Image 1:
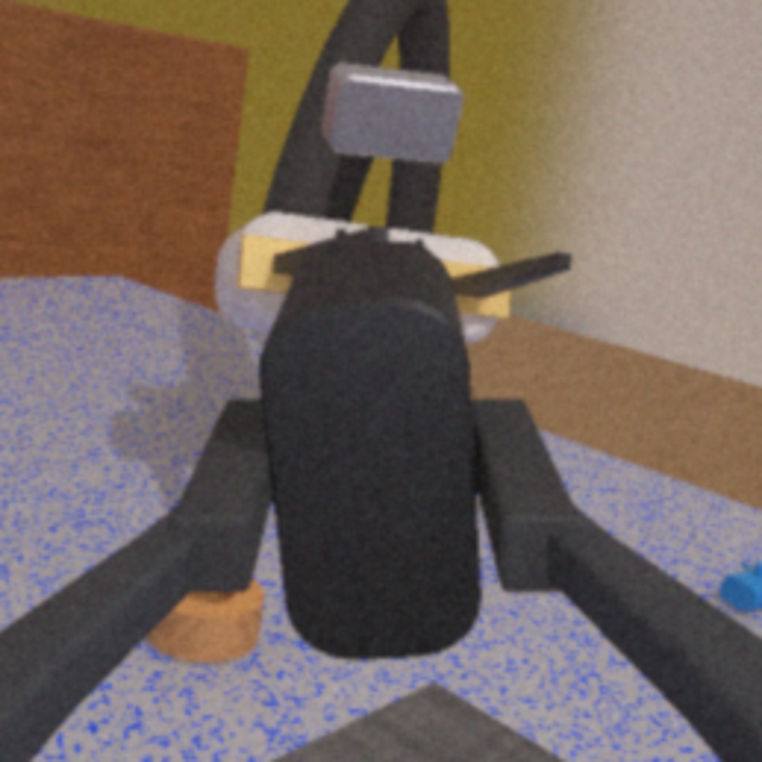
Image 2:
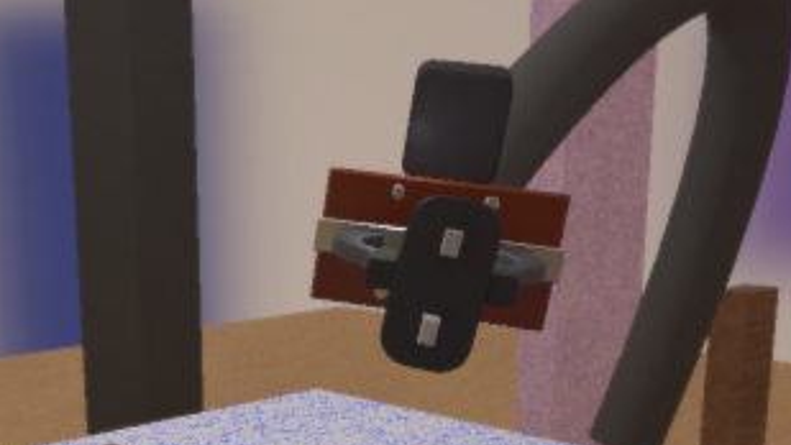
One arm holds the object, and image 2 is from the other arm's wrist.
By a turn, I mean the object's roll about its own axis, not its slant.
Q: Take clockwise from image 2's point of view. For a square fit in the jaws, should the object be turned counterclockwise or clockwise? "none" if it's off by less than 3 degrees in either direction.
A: Counterclockwise
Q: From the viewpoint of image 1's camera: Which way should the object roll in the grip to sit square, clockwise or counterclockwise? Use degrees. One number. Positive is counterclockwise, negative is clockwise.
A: -4
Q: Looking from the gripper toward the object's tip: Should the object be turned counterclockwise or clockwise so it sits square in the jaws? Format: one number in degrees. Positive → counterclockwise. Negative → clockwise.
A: -4
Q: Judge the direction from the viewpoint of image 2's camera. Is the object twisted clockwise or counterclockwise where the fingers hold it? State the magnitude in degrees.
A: 4 degrees clockwise
